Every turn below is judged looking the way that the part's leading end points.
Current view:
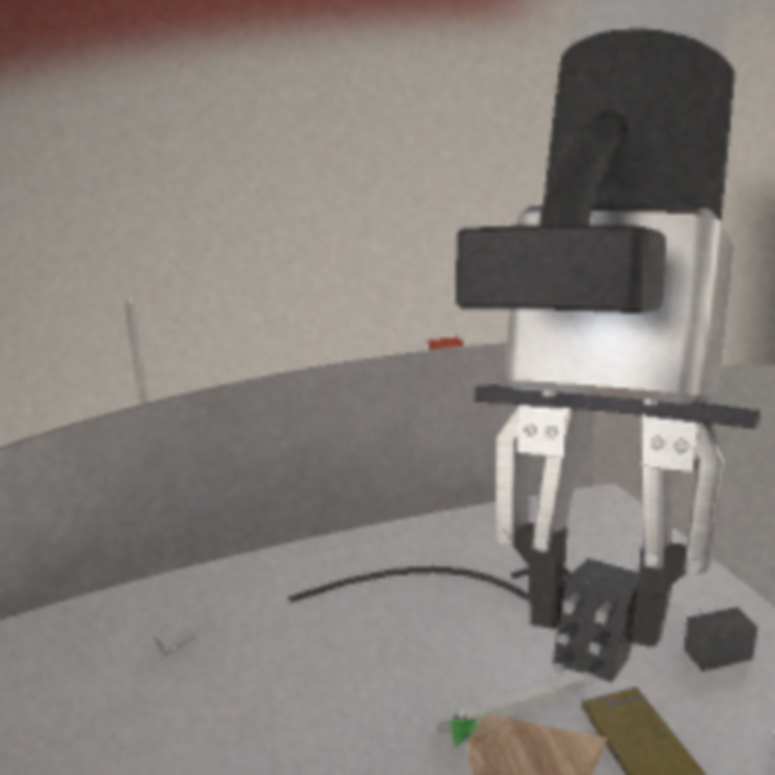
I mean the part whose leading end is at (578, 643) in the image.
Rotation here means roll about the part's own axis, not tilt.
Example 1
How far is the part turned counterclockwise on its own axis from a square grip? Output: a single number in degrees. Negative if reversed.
7

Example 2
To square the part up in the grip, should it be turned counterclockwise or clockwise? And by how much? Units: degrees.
Clockwise, 7 deg
